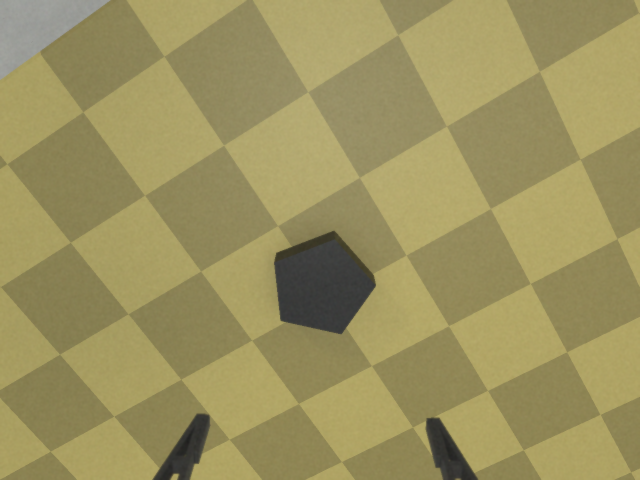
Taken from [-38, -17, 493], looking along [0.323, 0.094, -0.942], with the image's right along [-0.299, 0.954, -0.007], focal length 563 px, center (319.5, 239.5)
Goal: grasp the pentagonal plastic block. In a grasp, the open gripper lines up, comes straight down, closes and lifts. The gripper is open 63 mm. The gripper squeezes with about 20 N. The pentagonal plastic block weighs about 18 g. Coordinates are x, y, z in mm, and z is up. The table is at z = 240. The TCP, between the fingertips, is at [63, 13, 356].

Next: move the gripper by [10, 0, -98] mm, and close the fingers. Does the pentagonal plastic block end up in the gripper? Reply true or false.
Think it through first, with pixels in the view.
Open fingertips: [245, 302] and [382, 304]
Their height above the table: 18 mm
Way in: clear.
Between the pads: nothing. They close 6 mm short of it.
Answer: false
